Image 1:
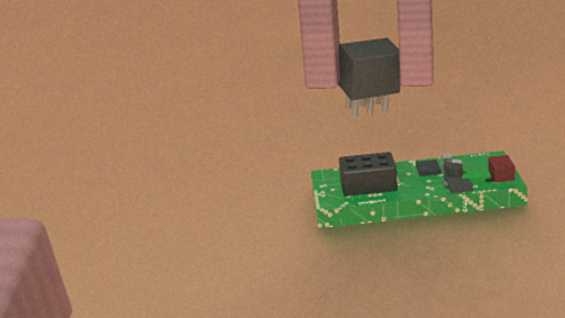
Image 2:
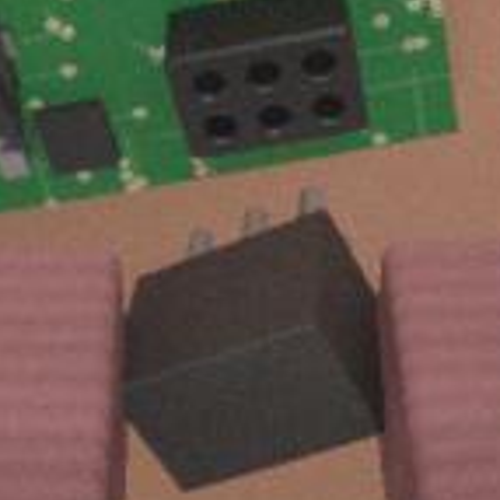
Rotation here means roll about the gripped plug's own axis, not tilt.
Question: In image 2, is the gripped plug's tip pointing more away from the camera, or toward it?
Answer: Away

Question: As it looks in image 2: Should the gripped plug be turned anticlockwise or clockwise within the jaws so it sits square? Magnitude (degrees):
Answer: Clockwise, 27.9°

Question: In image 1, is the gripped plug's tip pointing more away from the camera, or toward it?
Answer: Away
